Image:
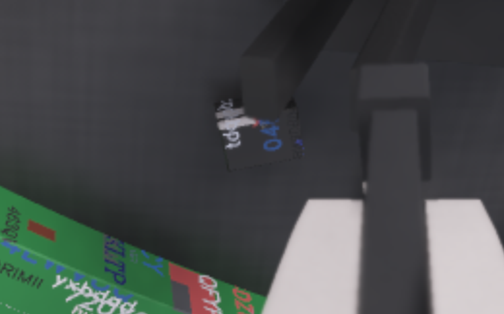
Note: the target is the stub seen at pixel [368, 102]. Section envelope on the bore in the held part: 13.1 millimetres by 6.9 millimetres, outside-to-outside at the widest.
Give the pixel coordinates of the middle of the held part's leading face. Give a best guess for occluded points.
(395, 106)

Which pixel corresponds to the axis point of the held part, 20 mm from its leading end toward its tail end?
(395, 196)

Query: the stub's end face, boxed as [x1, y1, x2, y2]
[349, 67, 387, 136]

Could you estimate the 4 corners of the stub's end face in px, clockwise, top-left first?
(349, 67), (387, 71), (386, 136), (350, 132)

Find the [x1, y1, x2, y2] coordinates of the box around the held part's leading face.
[357, 61, 429, 147]

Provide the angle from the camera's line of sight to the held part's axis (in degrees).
38

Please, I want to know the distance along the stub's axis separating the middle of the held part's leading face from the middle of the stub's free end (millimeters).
7

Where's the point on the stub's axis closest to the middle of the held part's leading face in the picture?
(358, 123)

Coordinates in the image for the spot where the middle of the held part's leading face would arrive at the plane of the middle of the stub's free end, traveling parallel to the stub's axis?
(403, 86)

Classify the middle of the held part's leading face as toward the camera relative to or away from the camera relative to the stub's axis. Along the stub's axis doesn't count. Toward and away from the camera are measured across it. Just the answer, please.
toward

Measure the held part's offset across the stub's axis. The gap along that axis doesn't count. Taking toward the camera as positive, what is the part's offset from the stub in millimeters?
6 mm

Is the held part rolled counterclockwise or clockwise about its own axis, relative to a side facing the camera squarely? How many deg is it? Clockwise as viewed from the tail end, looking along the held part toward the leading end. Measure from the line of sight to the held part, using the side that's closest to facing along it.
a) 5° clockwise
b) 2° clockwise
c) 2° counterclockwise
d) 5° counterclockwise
c

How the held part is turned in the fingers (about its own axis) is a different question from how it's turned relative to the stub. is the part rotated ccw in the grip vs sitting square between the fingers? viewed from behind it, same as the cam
yes

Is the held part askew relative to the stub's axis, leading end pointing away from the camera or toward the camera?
toward

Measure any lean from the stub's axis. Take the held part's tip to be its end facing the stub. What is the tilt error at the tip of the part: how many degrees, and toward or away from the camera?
4° toward the camera

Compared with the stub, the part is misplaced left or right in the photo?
Right

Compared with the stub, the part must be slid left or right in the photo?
Left

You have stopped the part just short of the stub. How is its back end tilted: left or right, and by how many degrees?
Right, 13°
